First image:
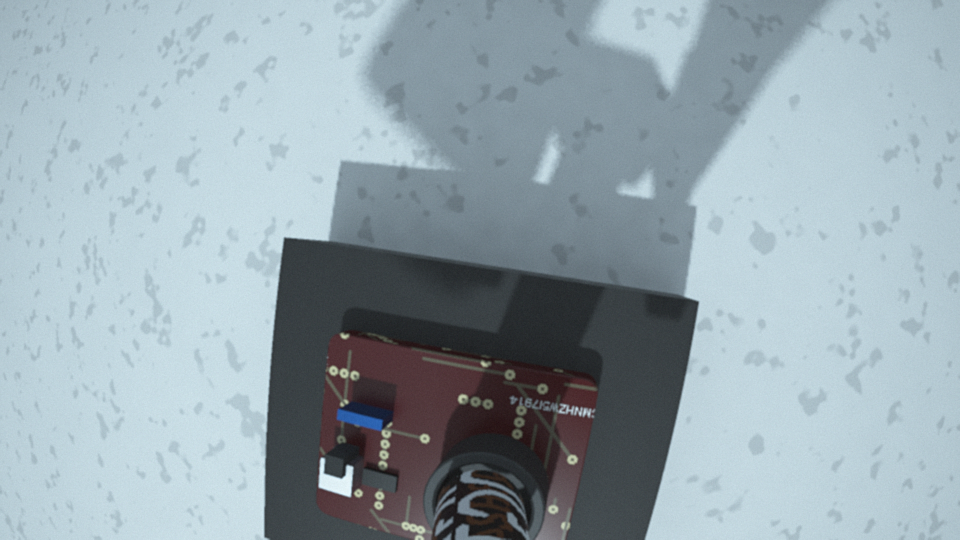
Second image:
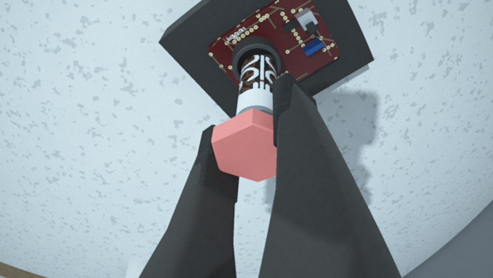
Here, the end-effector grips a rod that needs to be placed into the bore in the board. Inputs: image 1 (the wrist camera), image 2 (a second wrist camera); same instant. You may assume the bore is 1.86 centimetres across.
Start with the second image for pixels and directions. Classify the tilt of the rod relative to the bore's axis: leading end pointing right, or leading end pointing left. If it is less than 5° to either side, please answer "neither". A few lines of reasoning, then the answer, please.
Leading end at (258, 69)
50 mm back along its center line: (255, 152)
If it were straight, that would be at (275, 138)
The difference has a component of 23.2 px left
At about 3.01 px/mm, that's 23.2 / 3.01 = 7.7 mm
Its rear end leans asin(7.7 / 50) = 9° that way, so its leading end points right
Final answer: right

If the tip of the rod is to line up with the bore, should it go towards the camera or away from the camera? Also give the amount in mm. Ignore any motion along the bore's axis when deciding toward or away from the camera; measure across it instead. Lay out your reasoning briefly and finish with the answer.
The second image: leading end at (258, 69), bore at (257, 66)
The first image: leading end at (480, 508), bore at (482, 509)
Let g be the gap along the axis, d the offset away from the second image's camera, and s the offset to the right in the second image
s ≈ 0.6 mm
In the second image it looks 1.4 mm out along the axis: 0.44 g + 0.9 d = 1.4
In the first image it looks 0.0 mm out along the axis: 0.47 g - 0.87 d - 0.16 s = 0.0
Solving: g = 1.6 mm, d = 0.8 mm
Final answer: 0.8 mm towards

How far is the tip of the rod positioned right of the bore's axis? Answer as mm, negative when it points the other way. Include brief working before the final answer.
Leading end at (258, 69), bore at (257, 66)
Gap along the axis ≈ 1.6 mm
Pushed straight in, it lands at (258, 68)
Its miss has a component of 1.2 px right
Scale that way ≈ 2.1 px/mm
Offset = 1.2 / 2.1 = 0.6 mm
Final answer: 0.6

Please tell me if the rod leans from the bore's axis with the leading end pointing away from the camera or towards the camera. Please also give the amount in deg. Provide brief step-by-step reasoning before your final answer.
Leading end at (258, 69)
50 mm back along its center line: (255, 152)
If it were straight, that would be at (275, 138)
The difference has a component of 11.0 px away from the camera
At about 2.23 px/mm, that's 11.0 / 2.23 = 4.9 mm
Its rear end leans asin(4.9 / 50) = 6° that way, so its leading end points towards the camera
Final answer: 6° towards
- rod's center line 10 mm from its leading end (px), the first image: (480, 533)
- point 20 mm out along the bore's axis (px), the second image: (262, 87)
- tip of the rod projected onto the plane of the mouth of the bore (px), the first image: (481, 505)

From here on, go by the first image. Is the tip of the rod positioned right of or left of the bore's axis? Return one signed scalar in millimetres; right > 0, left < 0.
-0.4

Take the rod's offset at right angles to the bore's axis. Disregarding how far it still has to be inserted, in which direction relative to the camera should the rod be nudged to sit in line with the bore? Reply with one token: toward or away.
away
